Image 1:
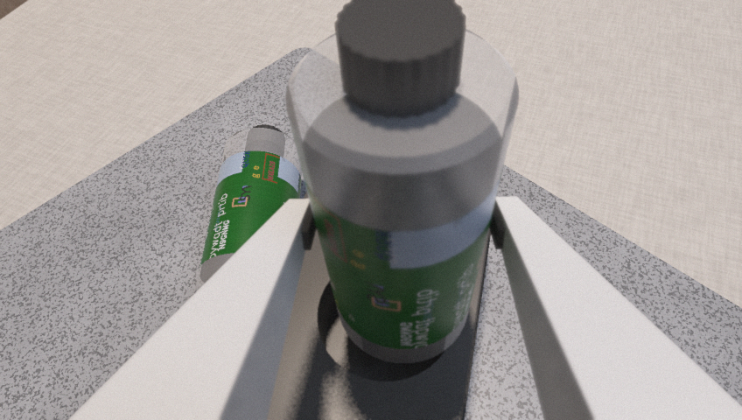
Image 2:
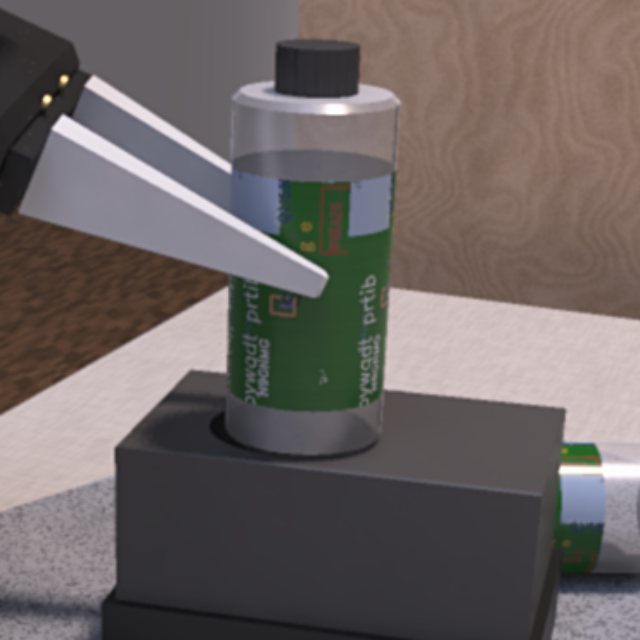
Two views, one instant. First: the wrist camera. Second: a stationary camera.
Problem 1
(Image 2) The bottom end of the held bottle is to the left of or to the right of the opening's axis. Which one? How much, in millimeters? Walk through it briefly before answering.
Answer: Leading end at (303, 434), opening at (290, 427)
Gap along the axis ≈ 0.2 mm
Pushed straight in, it lands at (303, 434)
Its miss has a component of 13.1 px right
Scale that way ≈ 3.49 px/mm
Offset = 13.1 / 3.49 = 3.8 mm
Final answer: 3.8 mm right
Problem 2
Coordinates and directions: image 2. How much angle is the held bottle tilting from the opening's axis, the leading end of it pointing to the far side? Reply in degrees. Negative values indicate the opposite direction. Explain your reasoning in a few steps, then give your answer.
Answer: If it were straight, the held bottle would be seen about 70° from end-on
It's seen about 70° from end-on
Its upper end leans 70 - 70 = 0°
Final answer: 0
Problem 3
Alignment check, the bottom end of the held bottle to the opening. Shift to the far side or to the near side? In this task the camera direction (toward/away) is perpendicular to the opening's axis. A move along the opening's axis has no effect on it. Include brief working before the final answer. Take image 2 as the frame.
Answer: Image 2: leading end at (303, 434), opening at (290, 427)
Image 1: leading end at (402, 301), opening at (385, 311)
Let g be the gap along the axis, d the offset away from image 2's camera, and s the offset to the right in image 2
s ≈ 3.7 mm
In image 2 it looks -1.7 mm out along the axis: 0.94 g + 0.33 d = -1.7
In image 1 it looks 6.0 mm across the axis (right is positive): -1.0 d + 0.09 s = 6.0
Solving: g = 0.2 mm, d = -5.7 mm
Final answer: far side
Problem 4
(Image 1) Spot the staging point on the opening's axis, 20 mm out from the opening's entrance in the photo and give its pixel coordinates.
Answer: (383, 283)
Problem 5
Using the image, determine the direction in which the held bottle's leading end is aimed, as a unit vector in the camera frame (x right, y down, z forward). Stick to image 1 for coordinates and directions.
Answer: [0.06, 0.59, 0.80]
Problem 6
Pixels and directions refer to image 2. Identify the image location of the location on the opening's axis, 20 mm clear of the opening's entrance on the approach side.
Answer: (292, 360)
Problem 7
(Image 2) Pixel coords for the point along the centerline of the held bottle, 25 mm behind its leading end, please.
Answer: (306, 349)
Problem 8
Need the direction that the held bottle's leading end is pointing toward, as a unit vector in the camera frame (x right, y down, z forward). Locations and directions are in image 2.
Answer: [-0.02, 0.91, 0.41]
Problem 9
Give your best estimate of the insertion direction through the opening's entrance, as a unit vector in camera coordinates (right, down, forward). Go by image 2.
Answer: [-0.02, 0.91, 0.41]
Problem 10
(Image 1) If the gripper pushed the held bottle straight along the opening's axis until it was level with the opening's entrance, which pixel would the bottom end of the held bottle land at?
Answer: (402, 301)
